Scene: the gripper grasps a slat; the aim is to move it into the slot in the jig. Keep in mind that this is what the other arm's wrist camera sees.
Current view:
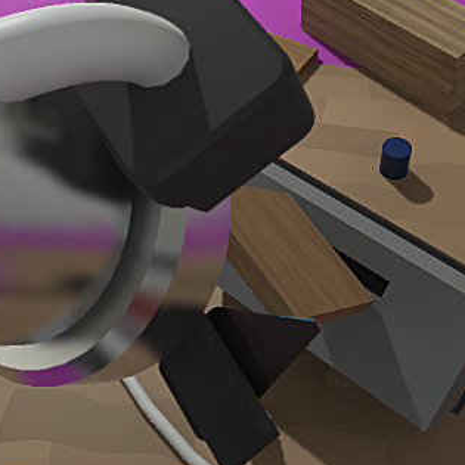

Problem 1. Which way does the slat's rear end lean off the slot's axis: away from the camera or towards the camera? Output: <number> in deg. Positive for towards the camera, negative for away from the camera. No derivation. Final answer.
+2.4

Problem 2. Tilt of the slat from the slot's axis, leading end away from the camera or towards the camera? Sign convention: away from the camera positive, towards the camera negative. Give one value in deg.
+2.4

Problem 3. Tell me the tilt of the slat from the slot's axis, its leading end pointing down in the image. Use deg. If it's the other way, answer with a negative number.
-1.2

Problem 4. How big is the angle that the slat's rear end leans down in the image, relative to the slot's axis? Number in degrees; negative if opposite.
+1.2

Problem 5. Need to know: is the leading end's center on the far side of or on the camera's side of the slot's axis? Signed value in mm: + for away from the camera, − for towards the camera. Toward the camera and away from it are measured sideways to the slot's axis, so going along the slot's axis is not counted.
-1

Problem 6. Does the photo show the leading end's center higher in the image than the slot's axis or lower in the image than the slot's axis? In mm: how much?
1 mm higher

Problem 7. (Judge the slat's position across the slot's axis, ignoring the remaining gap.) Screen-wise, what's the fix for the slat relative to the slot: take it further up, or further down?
Take it further down on the screen.

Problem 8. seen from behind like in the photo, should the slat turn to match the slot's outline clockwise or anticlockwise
anticlockwise

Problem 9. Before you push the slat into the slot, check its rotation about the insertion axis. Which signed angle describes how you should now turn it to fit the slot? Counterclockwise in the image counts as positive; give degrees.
+19.6°

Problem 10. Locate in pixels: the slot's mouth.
[325, 253]

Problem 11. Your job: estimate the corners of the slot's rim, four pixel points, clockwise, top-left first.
[275, 211], [389, 282], [380, 299], [266, 227]

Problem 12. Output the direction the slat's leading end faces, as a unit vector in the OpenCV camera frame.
[0.38, 0.05, 0.92]

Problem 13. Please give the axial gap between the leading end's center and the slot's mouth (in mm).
3

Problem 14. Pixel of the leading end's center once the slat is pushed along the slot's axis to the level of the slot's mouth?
[327, 250]
